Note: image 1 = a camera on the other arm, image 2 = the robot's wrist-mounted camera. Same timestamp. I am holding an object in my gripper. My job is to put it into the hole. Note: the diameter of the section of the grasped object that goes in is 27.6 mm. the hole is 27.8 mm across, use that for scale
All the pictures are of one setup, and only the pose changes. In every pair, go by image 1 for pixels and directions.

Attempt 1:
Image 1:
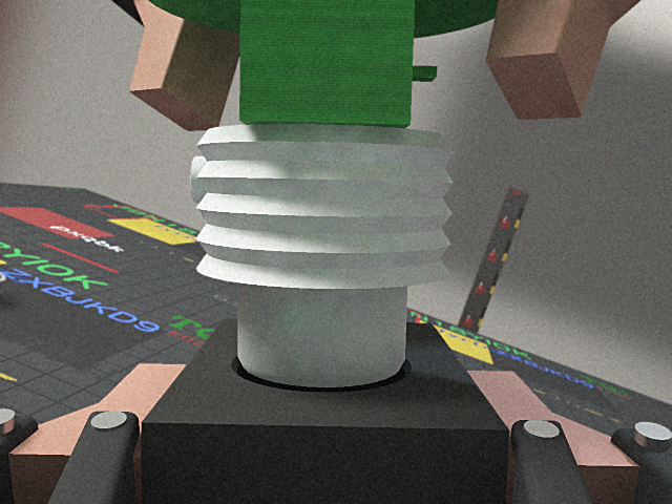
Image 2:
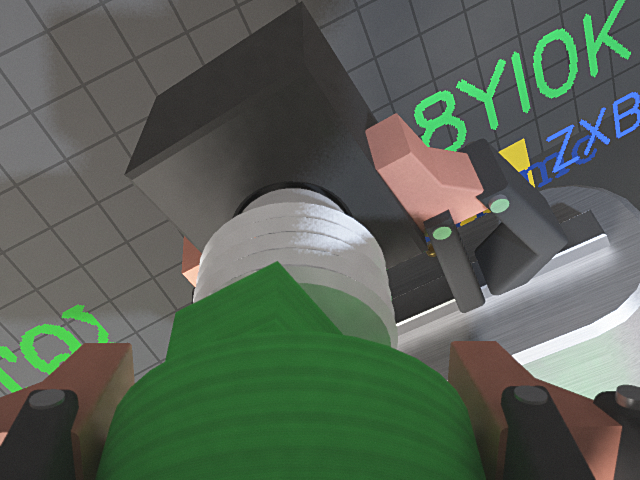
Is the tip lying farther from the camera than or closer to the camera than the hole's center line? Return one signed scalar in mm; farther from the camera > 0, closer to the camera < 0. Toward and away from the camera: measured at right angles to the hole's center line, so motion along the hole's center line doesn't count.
0.0
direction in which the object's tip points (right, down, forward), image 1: [-0.02, 0.99, 0.10]

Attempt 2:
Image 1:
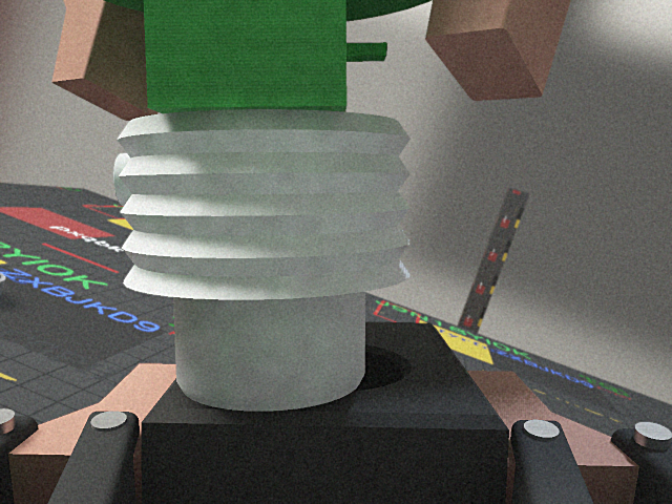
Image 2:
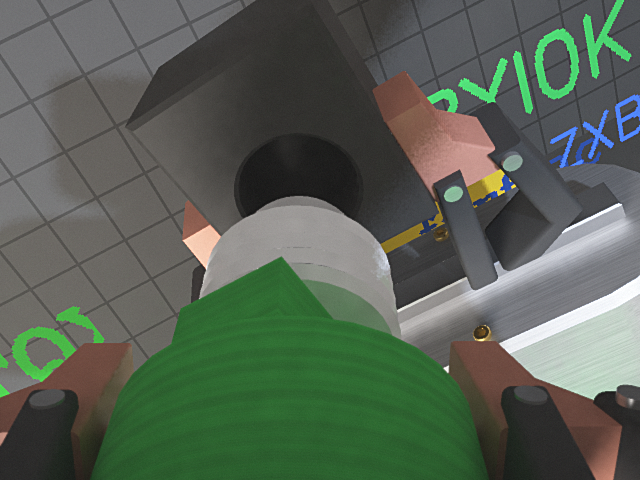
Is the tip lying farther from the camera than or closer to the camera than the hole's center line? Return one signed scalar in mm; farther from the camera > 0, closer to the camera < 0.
-11.0
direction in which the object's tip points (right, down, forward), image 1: [0.01, 0.99, 0.10]

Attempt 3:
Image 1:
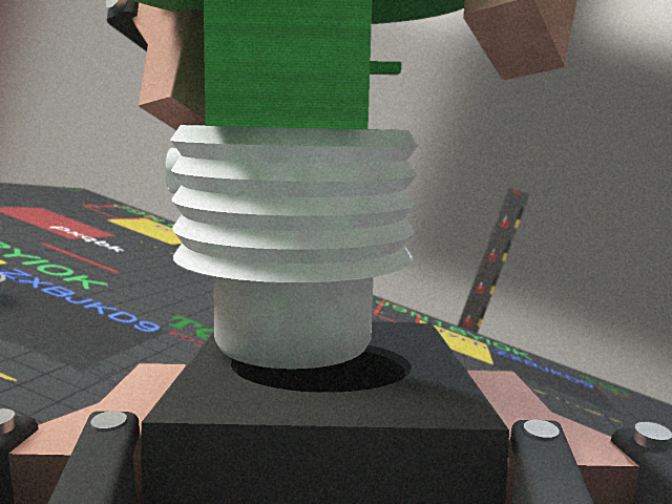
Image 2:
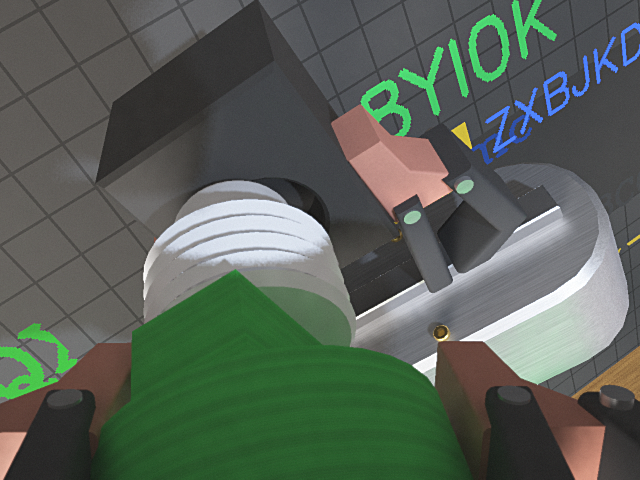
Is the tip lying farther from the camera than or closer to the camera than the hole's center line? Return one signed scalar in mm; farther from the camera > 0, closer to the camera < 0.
7.5
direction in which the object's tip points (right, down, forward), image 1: [-0.02, 0.98, 0.19]

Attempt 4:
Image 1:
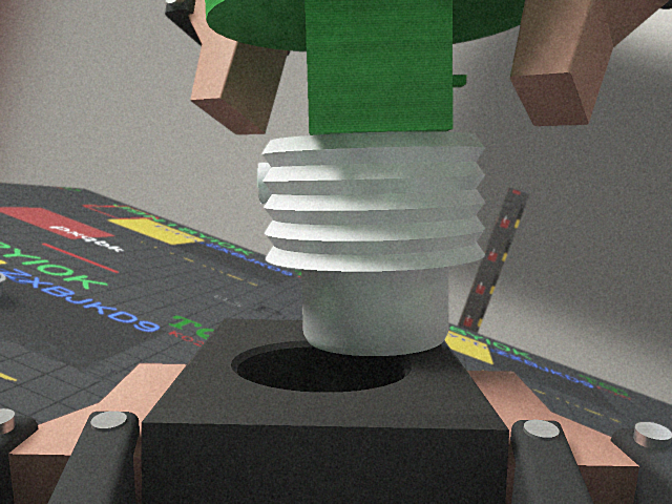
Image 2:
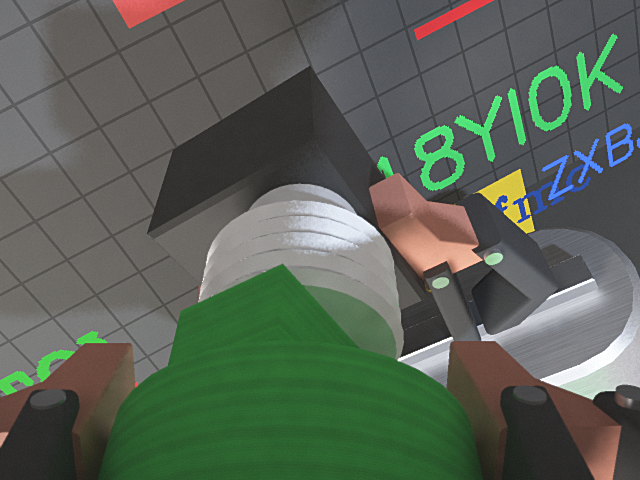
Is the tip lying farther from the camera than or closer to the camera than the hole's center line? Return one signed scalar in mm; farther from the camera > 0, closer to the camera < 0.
16.0
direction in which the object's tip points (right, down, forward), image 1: [0.03, 0.99, 0.12]

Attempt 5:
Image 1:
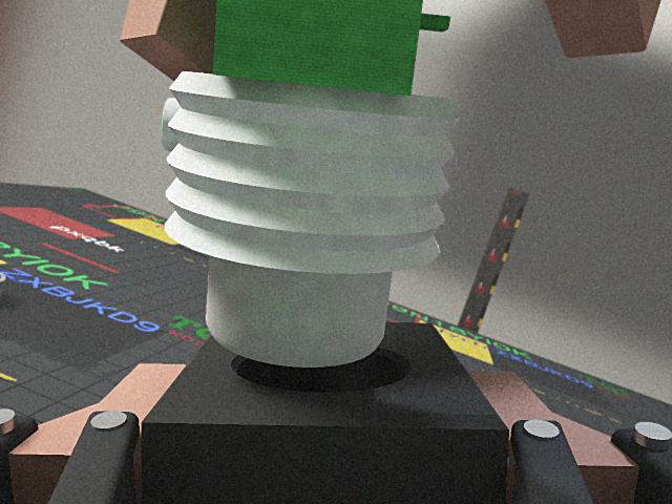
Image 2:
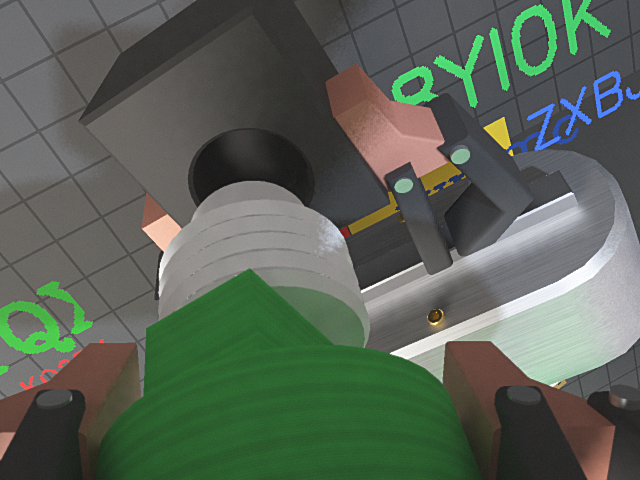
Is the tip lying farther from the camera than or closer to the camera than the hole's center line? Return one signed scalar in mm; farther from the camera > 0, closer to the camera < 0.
-5.6
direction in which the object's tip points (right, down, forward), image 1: [-0.10, 0.96, 0.25]

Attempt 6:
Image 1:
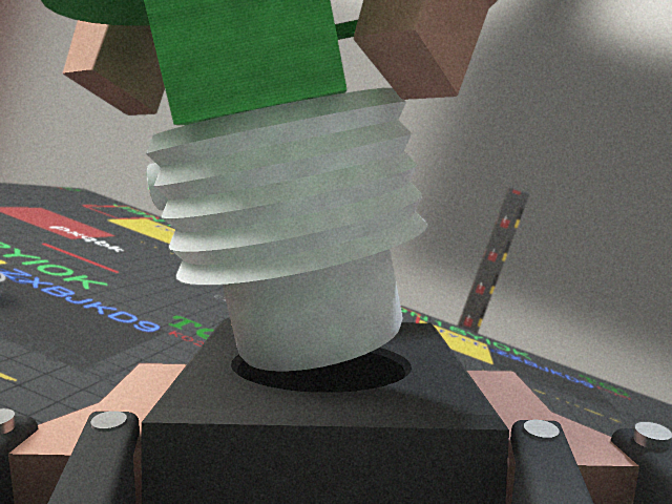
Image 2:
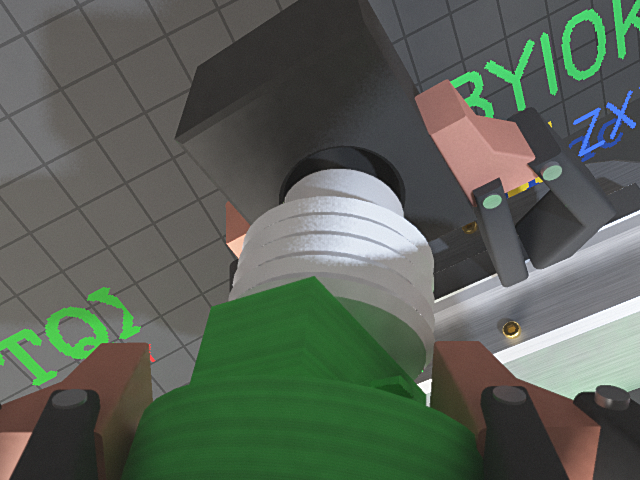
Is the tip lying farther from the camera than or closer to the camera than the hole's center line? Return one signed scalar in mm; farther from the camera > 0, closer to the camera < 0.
0.1
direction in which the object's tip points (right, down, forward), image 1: [0.19, 0.96, 0.18]
